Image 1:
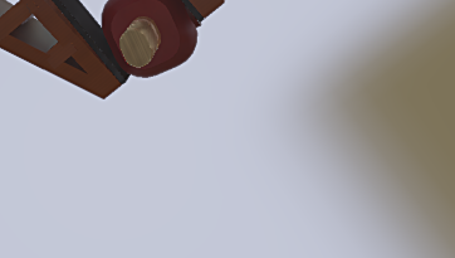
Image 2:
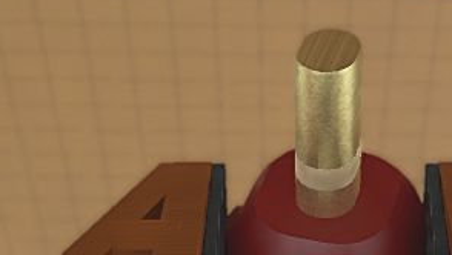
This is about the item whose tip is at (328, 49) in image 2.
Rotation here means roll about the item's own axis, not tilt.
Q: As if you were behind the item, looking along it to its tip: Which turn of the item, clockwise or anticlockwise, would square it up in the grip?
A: Clockwise
